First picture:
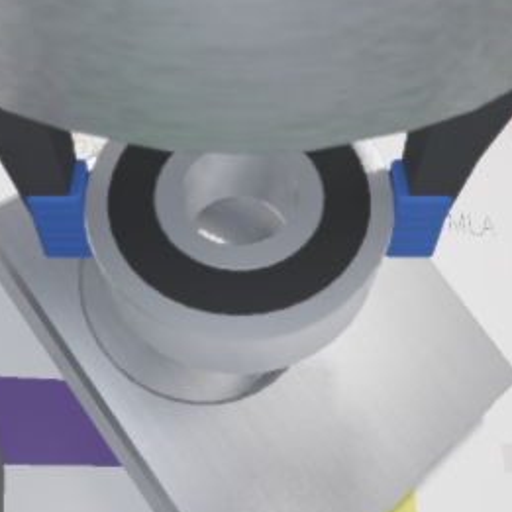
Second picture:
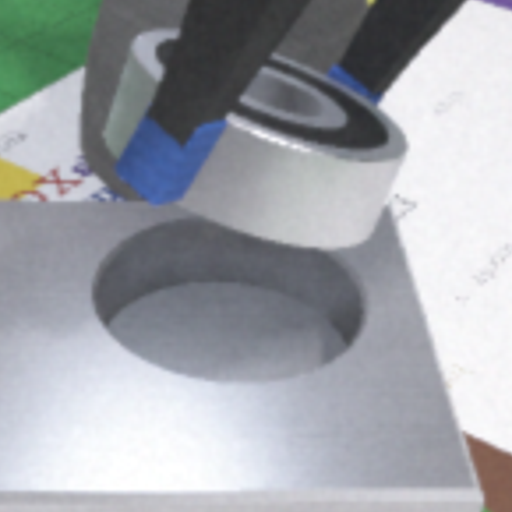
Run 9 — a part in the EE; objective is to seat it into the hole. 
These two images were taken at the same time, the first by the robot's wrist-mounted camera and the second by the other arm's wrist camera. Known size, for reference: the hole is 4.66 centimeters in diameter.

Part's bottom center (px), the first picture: (239, 240)
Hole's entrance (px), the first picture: (202, 280)
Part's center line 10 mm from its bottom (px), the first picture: (239, 209)
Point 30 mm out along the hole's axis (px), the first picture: (251, 227)
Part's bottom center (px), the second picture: (240, 175)
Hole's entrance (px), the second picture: (230, 292)
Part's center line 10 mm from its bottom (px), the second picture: (262, 119)
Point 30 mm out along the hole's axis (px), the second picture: (243, 141)
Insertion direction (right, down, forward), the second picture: [-0.05, 0.75, 0.66]
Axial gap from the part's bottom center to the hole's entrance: 23.6 mm
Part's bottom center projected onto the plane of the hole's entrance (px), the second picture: (230, 292)
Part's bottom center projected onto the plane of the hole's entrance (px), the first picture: (202, 280)
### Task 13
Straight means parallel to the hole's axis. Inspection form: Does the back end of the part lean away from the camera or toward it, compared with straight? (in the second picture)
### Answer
The back end leans 12° away from the camera.
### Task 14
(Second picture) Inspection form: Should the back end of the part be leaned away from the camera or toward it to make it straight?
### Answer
The back end should be leaned 12° toward the camera.
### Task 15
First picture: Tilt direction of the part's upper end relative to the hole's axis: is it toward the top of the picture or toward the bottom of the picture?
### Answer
Up
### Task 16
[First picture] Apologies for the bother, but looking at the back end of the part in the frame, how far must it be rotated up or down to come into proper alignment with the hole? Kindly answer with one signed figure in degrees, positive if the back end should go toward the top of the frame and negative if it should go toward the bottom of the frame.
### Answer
-8°
